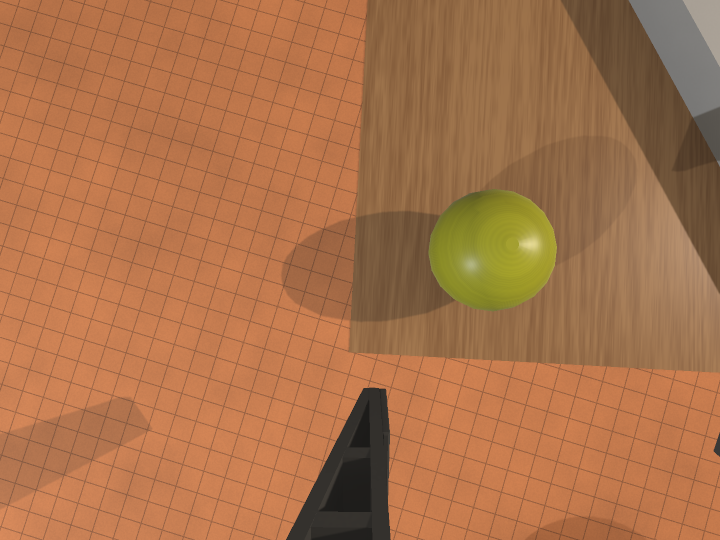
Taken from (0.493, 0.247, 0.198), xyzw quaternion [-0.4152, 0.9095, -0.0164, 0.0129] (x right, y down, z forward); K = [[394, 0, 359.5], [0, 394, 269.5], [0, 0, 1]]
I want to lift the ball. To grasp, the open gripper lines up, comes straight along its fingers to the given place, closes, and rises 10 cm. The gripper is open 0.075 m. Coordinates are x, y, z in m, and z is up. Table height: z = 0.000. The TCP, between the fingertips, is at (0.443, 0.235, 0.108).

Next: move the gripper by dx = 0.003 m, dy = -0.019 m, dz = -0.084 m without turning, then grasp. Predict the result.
It slips out as the fingers close.

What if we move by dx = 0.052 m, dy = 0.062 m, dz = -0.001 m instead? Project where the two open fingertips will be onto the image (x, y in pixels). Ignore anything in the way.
(34, 422) and (360, 425)

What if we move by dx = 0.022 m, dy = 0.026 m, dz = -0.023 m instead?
(261, 392) and (526, 394)

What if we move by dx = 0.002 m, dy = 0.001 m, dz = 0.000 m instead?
(377, 416) and (713, 418)

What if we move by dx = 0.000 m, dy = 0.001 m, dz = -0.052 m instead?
(374, 372) and (585, 373)

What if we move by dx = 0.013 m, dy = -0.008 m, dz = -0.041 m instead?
(370, 331) and (598, 332)
